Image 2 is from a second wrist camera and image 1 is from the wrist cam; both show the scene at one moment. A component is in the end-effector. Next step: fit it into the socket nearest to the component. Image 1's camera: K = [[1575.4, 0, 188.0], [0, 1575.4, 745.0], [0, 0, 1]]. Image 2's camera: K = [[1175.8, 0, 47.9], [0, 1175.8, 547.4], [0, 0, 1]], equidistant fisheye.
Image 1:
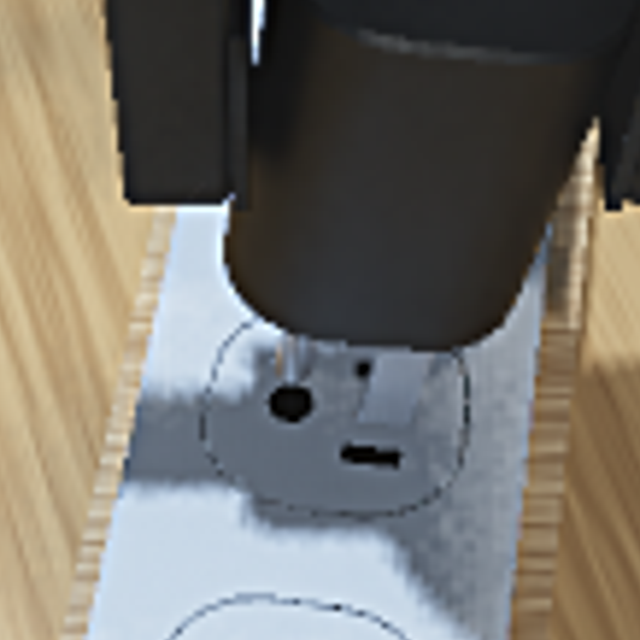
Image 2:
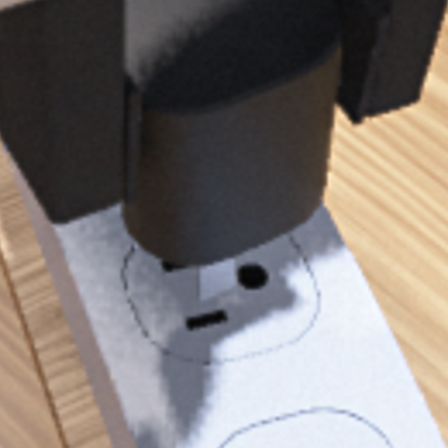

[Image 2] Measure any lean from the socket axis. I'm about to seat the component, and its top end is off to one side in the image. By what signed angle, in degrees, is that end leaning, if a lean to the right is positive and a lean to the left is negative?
-4°
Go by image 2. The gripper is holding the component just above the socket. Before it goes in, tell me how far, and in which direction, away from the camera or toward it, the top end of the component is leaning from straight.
7 degrees, toward the camera
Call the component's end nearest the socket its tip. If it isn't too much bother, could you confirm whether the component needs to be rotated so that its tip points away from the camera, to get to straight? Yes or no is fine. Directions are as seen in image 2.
No
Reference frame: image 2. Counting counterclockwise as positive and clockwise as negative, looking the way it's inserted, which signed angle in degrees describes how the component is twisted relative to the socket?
8°
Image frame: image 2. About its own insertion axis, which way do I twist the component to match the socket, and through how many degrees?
Clockwise, through 8 degrees.
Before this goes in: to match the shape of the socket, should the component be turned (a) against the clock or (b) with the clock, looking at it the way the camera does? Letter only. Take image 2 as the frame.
b
